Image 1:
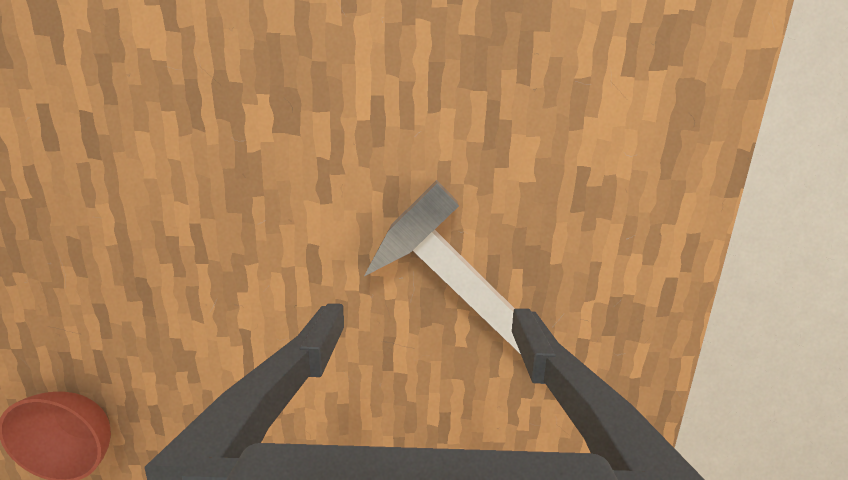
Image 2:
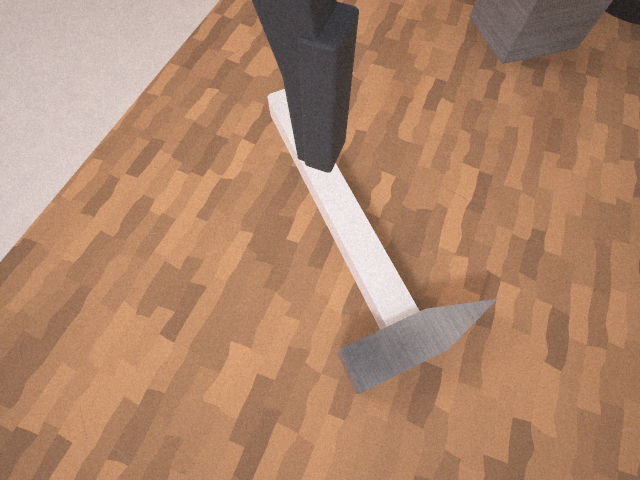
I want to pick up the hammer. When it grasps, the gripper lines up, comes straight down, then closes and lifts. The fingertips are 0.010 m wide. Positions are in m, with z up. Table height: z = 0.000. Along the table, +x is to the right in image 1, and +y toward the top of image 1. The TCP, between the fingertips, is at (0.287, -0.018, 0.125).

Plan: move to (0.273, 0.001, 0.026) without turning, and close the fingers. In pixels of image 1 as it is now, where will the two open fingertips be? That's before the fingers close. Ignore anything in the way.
(354, 226) and (465, 228)

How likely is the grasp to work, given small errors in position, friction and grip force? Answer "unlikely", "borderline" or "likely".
unlikely

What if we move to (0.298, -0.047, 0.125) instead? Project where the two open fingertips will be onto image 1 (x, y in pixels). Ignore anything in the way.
(369, 369) and (531, 374)

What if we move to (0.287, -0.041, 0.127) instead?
(345, 360) and (509, 365)

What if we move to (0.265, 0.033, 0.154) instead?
(257, 223) and (476, 228)

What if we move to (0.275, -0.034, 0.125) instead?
(321, 344) and (485, 348)
